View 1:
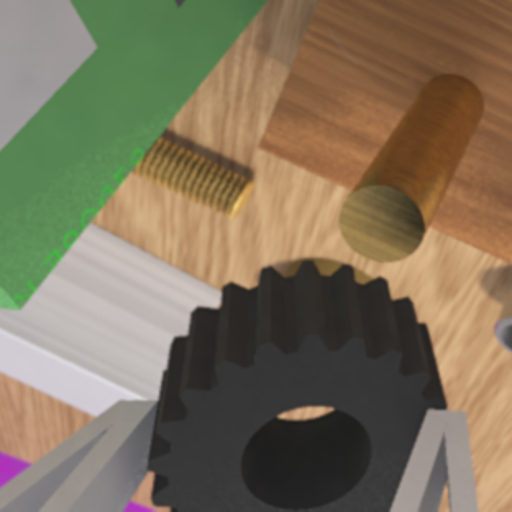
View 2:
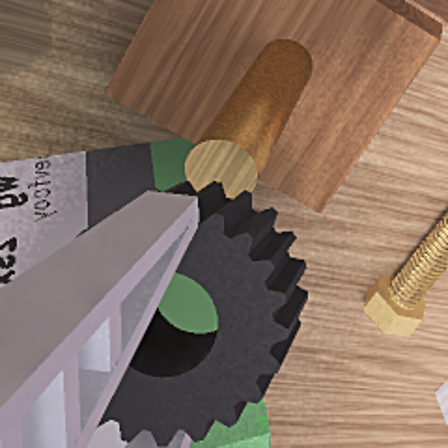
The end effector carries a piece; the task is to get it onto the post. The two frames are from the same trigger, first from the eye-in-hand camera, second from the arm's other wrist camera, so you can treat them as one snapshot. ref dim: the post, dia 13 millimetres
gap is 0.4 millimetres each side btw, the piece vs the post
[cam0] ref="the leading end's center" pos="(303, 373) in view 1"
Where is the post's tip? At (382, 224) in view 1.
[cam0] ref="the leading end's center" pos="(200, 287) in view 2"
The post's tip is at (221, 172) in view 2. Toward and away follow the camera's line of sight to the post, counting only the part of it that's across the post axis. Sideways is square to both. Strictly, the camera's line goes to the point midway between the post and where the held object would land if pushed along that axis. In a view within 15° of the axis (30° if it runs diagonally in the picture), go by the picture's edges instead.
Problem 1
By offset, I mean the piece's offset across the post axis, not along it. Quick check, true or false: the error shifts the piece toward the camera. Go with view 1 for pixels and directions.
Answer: False
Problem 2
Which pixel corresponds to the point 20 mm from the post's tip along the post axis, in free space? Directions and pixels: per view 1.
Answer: (342, 293)
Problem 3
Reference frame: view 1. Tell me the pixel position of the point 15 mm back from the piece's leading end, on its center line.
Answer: (307, 450)
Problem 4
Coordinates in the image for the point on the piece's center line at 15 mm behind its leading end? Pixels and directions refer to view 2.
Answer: (167, 320)
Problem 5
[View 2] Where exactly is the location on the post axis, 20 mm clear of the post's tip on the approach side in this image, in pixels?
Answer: (184, 233)
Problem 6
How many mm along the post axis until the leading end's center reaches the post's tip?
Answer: 30 mm
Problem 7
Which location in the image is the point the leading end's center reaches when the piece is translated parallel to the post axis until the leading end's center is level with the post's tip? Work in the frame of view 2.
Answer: (252, 186)
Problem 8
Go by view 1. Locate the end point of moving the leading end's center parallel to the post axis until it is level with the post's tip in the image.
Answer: (369, 257)
